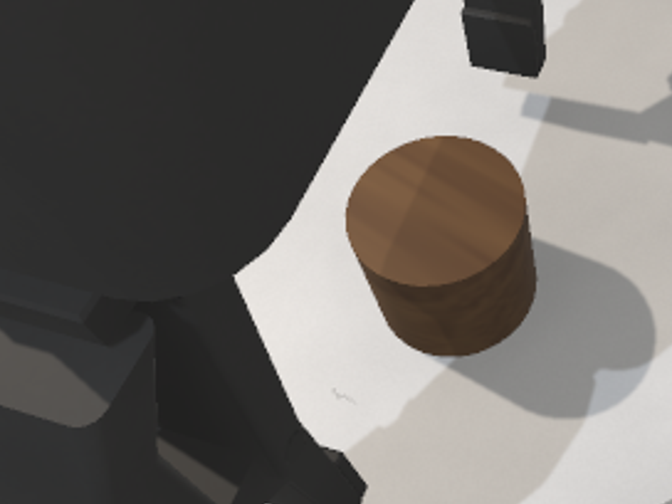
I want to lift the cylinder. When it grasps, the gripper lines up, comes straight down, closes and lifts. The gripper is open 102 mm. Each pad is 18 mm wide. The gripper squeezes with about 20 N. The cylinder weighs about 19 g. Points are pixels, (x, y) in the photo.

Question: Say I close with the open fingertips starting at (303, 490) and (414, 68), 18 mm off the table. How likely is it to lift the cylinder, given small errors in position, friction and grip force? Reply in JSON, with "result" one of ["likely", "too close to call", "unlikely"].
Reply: {"result": "too close to call"}
